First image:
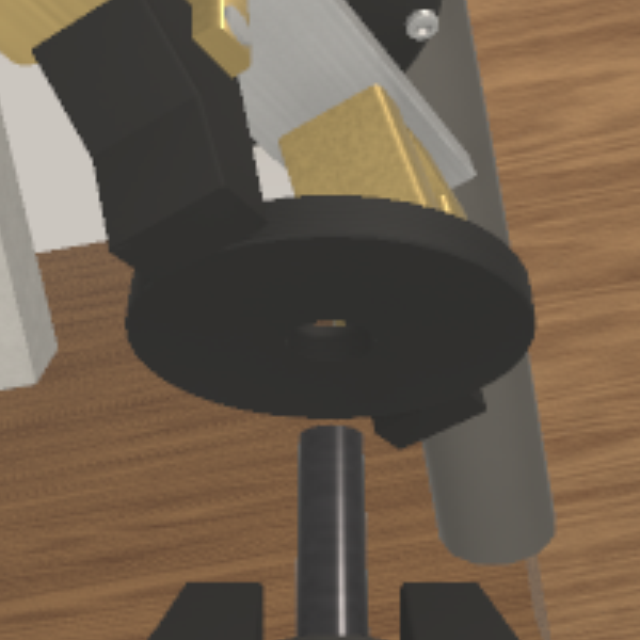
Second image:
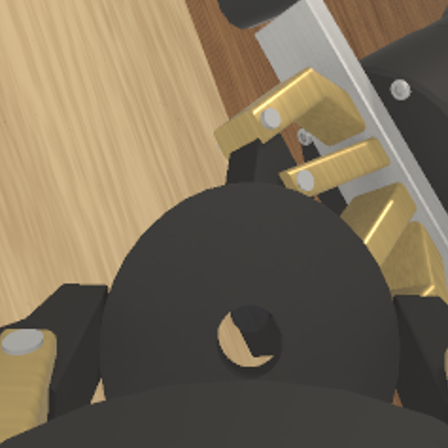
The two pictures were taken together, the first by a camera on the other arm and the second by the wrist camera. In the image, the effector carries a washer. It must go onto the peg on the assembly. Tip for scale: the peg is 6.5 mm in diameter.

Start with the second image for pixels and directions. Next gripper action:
It's lined up and straight, so guide it straight on.
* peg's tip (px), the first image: [330, 437]
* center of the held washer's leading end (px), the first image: [330, 342]
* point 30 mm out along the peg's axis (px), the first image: [329, 187]
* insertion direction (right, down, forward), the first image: [0.00, 0.78, -0.63]
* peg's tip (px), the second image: [249, 311]
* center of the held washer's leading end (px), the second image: [249, 331]
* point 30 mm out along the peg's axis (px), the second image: [250, 386]
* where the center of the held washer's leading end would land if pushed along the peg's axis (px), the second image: [249, 311]
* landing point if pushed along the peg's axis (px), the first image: [330, 437]
